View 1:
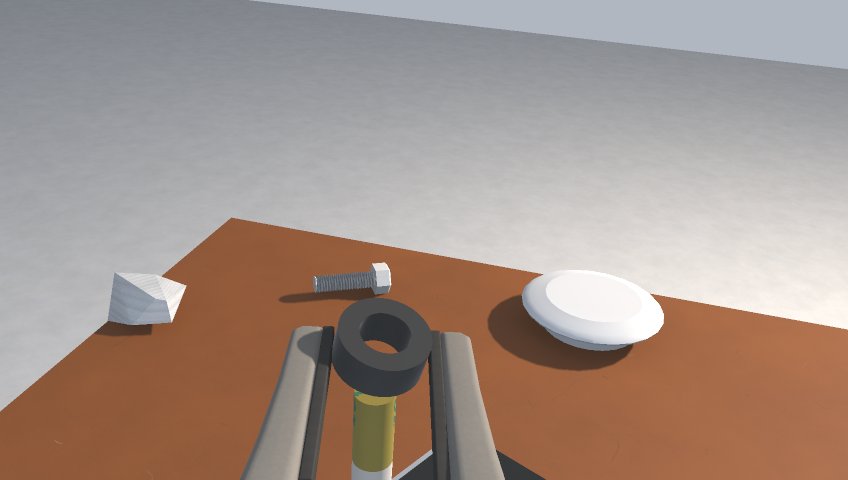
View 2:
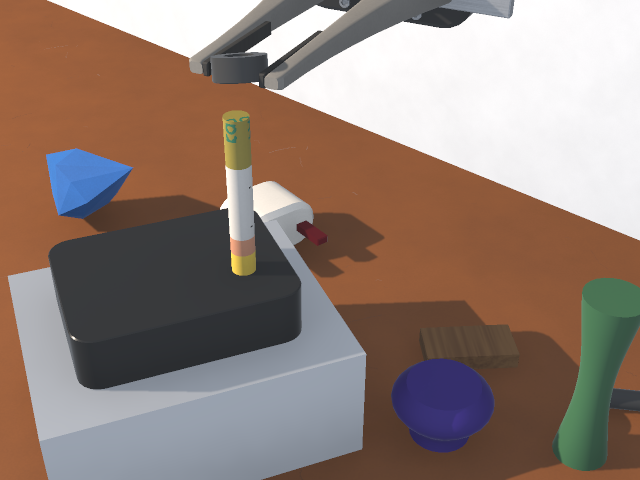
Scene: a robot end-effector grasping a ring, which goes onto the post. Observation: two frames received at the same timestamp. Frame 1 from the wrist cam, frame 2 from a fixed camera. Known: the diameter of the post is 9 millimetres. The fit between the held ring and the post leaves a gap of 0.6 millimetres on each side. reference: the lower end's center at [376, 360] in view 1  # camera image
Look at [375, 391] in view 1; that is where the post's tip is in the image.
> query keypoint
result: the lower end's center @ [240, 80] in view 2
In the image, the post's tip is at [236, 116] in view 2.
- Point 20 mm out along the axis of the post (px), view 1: [378, 311]
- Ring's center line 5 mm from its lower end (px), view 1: [382, 343]
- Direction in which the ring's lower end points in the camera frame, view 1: [-0.23, 0.73, 0.64]
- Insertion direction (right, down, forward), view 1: [-0.06, 0.89, 0.45]
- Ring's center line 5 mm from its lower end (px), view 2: [239, 65]
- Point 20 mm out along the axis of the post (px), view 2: [233, 59]
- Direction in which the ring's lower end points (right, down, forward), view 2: [0.05, 0.96, 0.29]
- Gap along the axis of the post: 11.1 mm
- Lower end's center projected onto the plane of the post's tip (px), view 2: [242, 111]
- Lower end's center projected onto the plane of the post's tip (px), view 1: [375, 404]
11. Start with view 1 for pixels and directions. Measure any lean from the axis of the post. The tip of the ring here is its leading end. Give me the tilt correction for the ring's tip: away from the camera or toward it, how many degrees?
Toward the camera, 14°
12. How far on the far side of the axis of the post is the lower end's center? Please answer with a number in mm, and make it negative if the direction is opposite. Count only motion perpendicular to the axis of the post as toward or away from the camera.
-4.3
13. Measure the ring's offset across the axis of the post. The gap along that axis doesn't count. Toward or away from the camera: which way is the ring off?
Toward the camera
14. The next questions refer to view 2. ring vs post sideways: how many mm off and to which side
2.1 mm, right
